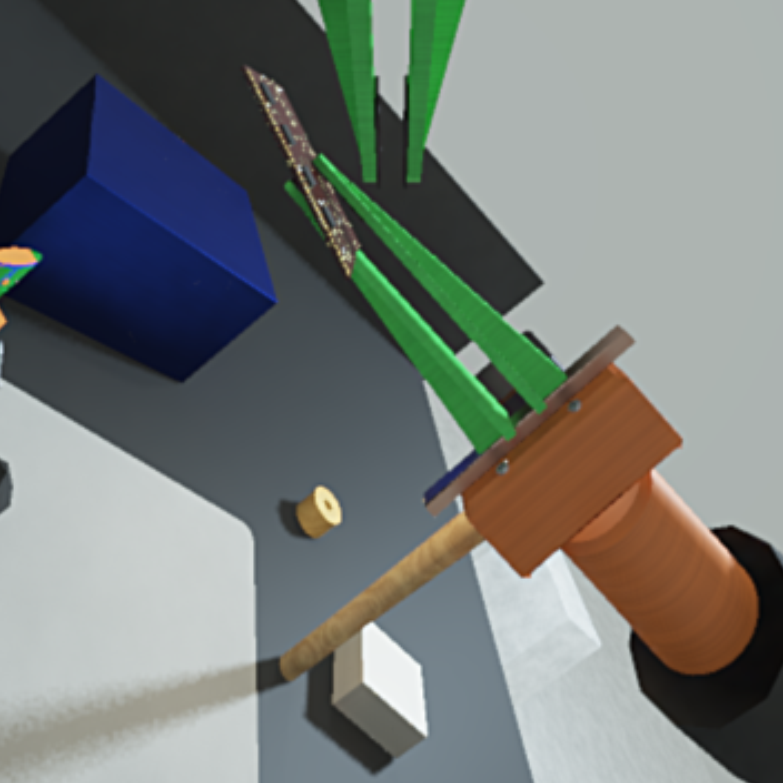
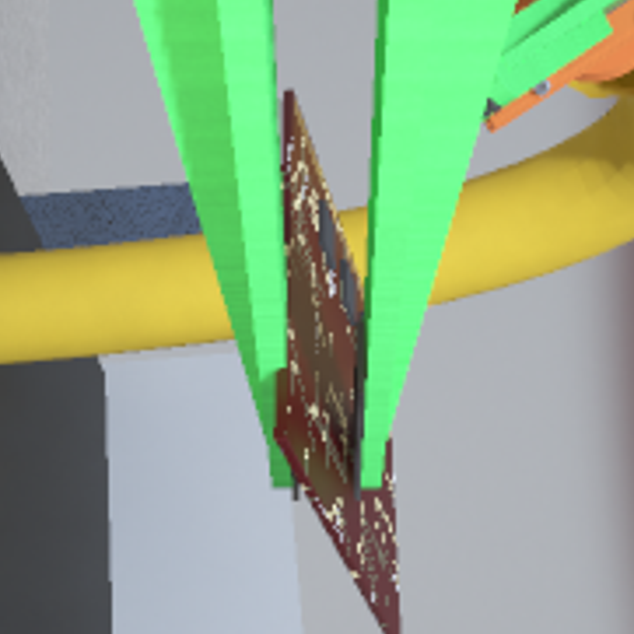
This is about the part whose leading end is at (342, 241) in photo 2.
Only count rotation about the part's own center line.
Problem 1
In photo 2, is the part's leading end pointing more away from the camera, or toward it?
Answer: Away

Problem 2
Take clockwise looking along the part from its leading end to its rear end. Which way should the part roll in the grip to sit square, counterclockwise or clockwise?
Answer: Counterclockwise

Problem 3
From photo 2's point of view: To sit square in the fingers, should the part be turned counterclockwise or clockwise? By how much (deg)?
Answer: 15 degrees clockwise

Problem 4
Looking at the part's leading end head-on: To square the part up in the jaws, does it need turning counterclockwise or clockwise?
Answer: Counterclockwise

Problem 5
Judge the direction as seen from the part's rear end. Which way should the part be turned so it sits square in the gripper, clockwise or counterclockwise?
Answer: Clockwise
